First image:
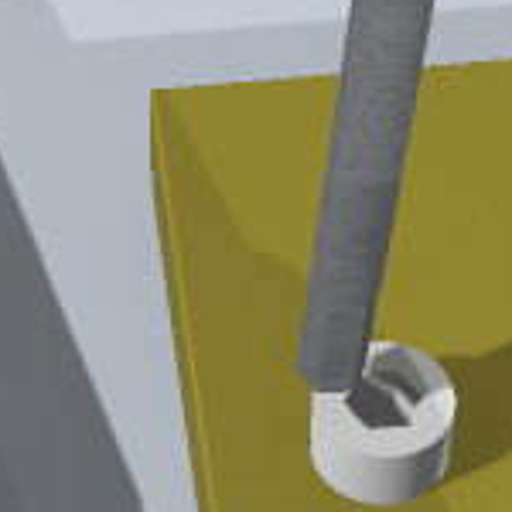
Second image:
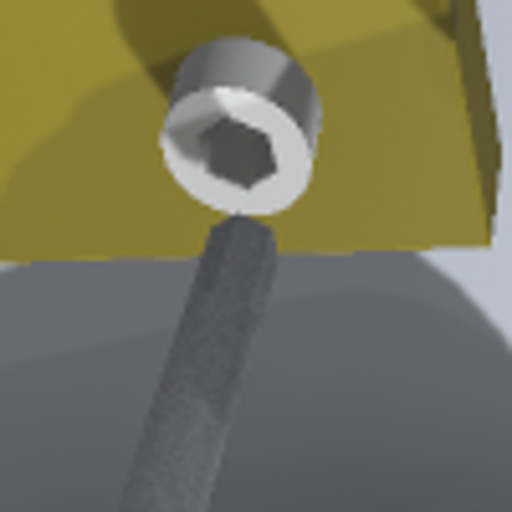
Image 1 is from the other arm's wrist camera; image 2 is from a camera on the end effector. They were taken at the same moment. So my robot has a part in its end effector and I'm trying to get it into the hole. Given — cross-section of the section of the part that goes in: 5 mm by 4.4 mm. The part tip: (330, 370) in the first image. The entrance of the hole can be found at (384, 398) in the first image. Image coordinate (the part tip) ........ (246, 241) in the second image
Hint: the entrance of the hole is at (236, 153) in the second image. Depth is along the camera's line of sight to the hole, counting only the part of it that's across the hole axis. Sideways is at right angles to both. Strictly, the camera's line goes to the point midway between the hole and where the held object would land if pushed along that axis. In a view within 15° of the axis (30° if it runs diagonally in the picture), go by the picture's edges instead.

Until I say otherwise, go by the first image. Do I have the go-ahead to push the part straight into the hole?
Not yet. Tilt the part's tail end 4° left and 2° to the near side, pivoting on its tip. Shift the part 4.0 mm right and 1.2 mm to the far side. Then slide it straight in.
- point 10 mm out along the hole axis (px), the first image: (392, 313)
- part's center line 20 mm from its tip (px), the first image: (362, 181)
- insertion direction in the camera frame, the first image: [0.01, 0.67, 0.74]
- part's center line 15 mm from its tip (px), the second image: (206, 366)
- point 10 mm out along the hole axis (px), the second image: (216, 240)
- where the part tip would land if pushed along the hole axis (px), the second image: (254, 204)
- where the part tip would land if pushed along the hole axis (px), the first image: (327, 406)
